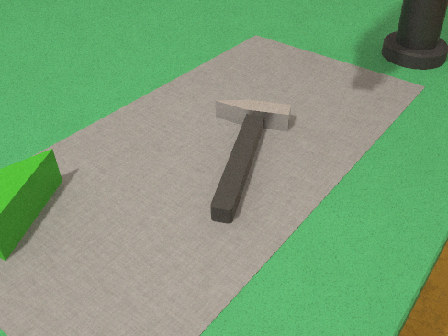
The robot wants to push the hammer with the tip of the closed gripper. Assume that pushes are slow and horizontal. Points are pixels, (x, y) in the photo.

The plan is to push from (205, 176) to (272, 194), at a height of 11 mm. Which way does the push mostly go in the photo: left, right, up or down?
right

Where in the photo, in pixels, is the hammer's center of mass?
(257, 118)

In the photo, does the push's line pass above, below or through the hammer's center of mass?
Below it

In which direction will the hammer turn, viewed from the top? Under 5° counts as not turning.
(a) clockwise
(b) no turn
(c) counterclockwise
c
